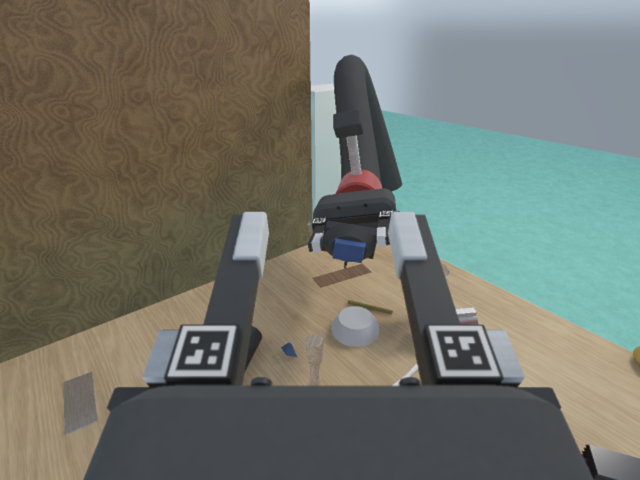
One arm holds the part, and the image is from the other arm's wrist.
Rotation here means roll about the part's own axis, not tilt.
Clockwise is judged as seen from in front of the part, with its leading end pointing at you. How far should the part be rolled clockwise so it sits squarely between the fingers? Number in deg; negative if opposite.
-17.6

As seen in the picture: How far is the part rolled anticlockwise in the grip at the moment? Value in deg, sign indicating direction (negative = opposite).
-17.6

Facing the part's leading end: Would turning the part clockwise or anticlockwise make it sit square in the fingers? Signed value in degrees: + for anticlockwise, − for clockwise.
17.6
